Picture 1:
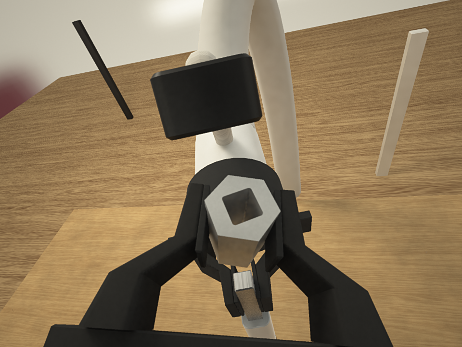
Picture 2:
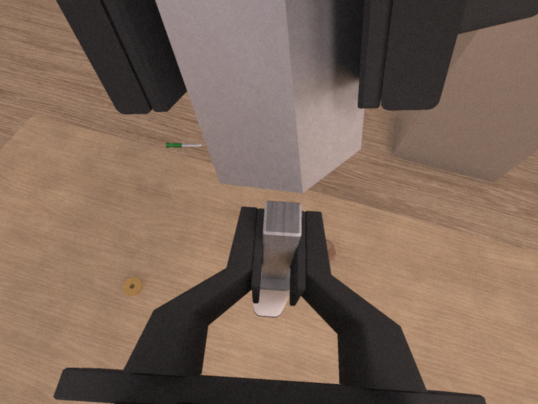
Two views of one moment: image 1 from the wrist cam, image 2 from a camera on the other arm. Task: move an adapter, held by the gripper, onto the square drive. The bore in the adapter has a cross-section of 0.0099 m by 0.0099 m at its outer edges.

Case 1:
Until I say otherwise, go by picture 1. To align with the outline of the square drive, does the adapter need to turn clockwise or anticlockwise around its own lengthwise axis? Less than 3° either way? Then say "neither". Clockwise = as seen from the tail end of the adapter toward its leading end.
Clockwise
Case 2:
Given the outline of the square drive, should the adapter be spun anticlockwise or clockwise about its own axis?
Clockwise
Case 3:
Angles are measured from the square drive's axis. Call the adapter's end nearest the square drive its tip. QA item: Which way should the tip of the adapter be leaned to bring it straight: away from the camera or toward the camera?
The tip should be leaned 19° toward the camera.
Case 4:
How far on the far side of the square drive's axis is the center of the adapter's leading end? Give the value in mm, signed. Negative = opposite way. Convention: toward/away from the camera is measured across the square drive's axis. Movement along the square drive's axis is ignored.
2.2
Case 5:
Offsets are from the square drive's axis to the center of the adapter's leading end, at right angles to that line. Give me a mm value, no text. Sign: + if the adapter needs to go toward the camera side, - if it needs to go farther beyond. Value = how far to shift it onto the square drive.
2.2
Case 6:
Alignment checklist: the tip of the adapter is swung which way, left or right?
left
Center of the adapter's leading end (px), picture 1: (236, 241)
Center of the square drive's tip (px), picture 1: (242, 280)
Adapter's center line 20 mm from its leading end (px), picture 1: (238, 224)
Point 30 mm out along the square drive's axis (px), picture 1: (231, 249)
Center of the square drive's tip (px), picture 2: (283, 217)
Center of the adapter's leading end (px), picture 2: (281, 145)
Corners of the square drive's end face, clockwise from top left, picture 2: (267, 201), (299, 203), (299, 233), (265, 231)
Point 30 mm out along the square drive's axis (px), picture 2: (297, 136)
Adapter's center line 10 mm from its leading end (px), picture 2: (272, 80)
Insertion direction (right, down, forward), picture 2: [-0.03, 0.47, 0.88]
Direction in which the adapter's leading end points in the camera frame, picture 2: [0.15, 0.71, 0.69]
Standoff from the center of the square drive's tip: 30.8 mm
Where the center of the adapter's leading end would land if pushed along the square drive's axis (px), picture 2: (272, 226)
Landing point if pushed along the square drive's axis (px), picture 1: (246, 274)
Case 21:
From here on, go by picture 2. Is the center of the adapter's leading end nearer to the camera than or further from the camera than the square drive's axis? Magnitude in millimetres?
2.9 mm nearer
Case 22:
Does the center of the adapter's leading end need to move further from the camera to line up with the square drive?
Yes
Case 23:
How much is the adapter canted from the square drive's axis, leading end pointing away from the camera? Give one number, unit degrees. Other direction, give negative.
-16
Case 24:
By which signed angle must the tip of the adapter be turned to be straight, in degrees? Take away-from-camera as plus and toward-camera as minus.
+16°
